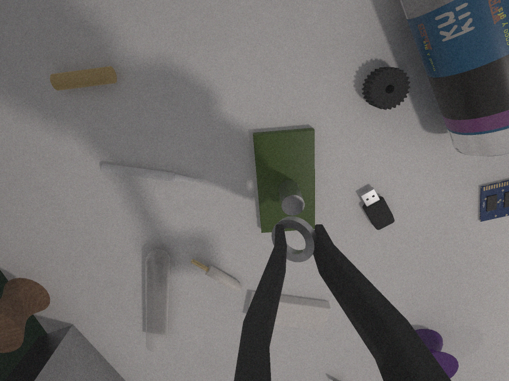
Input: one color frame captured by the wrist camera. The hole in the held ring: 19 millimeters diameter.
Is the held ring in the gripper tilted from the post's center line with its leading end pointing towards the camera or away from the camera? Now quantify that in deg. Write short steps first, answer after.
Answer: Leading end at [295, 237]
10 mm back along its center line: [289, 244]
If it were straight, that would be at [297, 245]
The difference has a component of 2.2 px towards the camera
At about 1.3 px/mm, that's 2.2 / 1.3 = 1.7 mm
Its tail end leans asin(1.7 / 10) = 10° that way, so its leading end points away from the camera
So: 10° away
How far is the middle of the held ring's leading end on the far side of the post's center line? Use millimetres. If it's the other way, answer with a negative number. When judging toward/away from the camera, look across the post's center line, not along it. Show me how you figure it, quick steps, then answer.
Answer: Leading end at [295, 237], post at [293, 205]
Gap along the axis ≈ 19.8 mm
Pushed straight on, it lands at [292, 222]
Its miss has a component of 16.7 px away from the camera
Scale that way ≈ 1.21 px/mm
Offset = 16.7 / 1.21 = 13.8 mm
So: 13.8
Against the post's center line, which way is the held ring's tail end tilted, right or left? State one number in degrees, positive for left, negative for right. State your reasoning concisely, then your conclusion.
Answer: Leading end at [295, 237]
10 mm back along its center line: [289, 244]
If it were straight, that would be at [297, 245]
The difference has a component of 7.8 px left
At about 1.56 px/mm, that's 7.8 / 1.56 = 5.0 mm
Its tail end leans asin(5.0 / 10) = 30° that way, so its leading end points right
So: 30
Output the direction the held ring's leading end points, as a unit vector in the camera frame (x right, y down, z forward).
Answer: [0.53, -0.31, 0.79]
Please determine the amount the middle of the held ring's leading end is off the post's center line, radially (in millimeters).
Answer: 14.2
